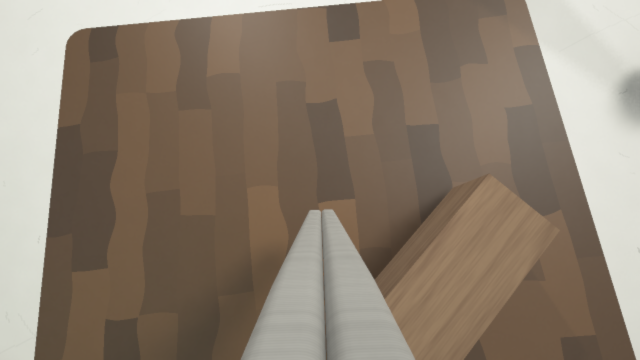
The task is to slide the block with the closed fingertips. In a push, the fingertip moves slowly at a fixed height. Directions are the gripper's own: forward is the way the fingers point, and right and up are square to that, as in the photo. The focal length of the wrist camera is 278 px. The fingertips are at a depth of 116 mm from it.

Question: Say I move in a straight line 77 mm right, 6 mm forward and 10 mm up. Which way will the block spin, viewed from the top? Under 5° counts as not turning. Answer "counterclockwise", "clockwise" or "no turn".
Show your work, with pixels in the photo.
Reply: The push goes from (321, 221) to (502, 188).
In the photo, it goes mostly right.
The center of mass is at (445, 271). Projected to the push's height, it's at (451, 273).
The push's line passes above the center of mass.
Pushing right, above the center of mass, turns it clockwise.
Answer: clockwise

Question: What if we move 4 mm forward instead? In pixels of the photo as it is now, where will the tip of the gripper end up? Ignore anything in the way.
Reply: (321, 216)

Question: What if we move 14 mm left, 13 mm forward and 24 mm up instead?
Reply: (286, 159)

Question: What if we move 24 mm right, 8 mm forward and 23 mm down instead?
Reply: (373, 256)

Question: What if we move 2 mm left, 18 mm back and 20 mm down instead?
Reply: (318, 290)

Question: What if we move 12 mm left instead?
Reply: (293, 222)
